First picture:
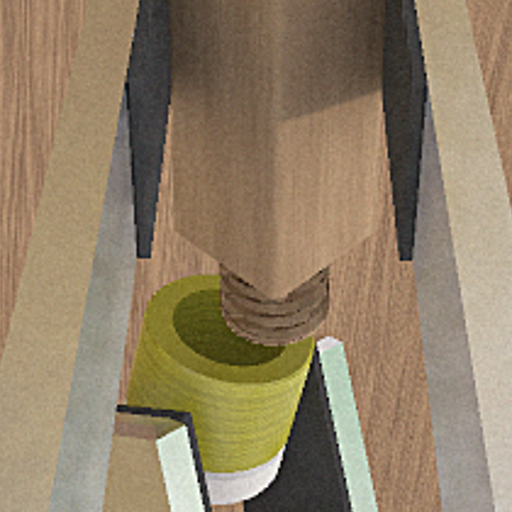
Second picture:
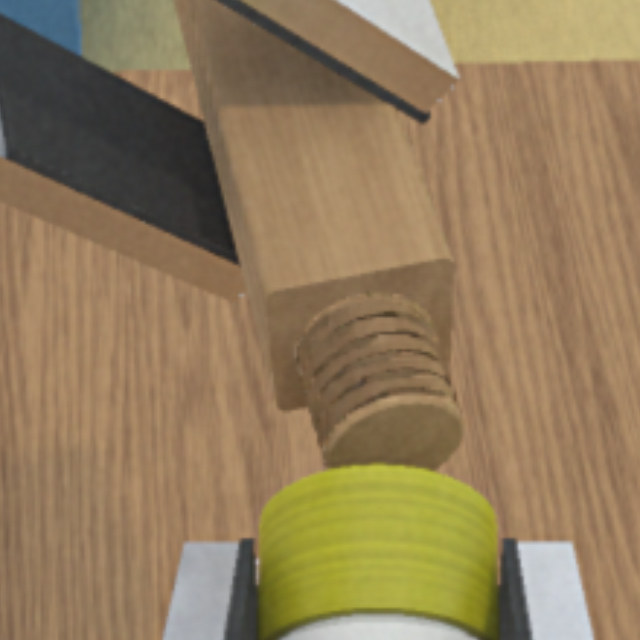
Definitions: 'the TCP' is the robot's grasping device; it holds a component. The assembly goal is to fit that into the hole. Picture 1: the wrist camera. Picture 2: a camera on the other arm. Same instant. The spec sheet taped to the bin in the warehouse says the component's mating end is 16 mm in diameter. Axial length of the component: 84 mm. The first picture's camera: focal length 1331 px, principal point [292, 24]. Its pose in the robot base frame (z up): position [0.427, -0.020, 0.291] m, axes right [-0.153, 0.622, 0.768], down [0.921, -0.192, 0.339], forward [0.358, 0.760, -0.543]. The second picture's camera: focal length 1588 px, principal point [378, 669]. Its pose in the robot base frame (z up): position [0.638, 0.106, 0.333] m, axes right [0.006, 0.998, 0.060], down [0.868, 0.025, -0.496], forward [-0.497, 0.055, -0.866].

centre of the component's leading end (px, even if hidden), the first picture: [274, 308]
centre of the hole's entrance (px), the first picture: [230, 326]
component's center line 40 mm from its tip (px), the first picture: [276, 79]
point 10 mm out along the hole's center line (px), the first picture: [245, 271]
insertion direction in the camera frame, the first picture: [-0.23, 0.88, 0.41]
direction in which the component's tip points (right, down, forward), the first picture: [-0.01, 0.84, 0.53]
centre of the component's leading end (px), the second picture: [395, 447]
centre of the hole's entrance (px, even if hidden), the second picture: [378, 524]
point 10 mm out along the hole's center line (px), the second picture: [378, 445]
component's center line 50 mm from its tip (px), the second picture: [294, 118]
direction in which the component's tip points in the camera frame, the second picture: [0.24, 0.86, -0.46]
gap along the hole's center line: 6.3 mm
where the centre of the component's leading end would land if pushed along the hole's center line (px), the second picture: [396, 499]
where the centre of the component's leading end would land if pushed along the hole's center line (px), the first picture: [264, 342]
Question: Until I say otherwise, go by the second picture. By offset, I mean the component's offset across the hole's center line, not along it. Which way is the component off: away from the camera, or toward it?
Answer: toward
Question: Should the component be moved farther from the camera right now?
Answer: Yes
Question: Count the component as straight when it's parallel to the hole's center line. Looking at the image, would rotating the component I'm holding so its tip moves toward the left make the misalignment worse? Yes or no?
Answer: No
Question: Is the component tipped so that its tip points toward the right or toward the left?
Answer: Its tip points toward the right.
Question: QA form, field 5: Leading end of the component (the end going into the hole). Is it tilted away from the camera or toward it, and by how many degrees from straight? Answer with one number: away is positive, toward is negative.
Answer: -4°
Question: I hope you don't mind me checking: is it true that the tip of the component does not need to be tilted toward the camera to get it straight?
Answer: Yes
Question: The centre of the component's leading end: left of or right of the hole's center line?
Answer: right
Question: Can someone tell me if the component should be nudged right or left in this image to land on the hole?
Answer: It should be nudged left.
